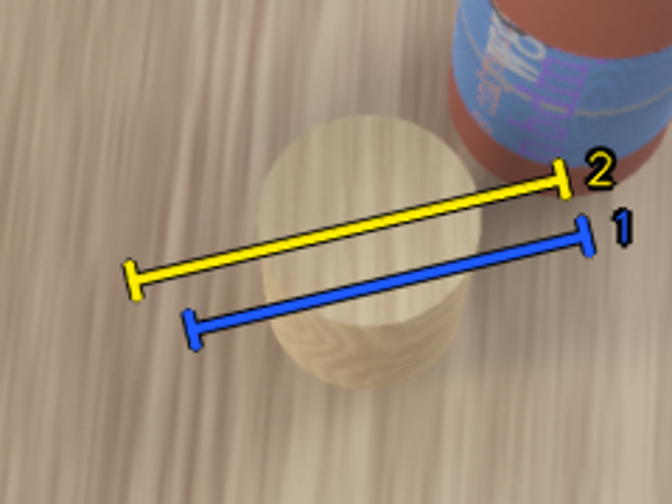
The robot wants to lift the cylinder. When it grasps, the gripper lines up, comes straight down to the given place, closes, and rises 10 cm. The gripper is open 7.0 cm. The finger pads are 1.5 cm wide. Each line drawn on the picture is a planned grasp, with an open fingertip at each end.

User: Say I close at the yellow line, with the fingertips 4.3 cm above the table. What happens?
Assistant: The fingers miss it, and close on air.
